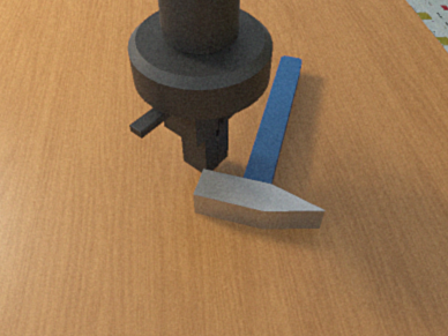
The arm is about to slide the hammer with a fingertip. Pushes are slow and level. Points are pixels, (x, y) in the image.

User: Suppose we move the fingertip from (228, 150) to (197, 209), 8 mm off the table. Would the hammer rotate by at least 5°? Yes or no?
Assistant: Yes
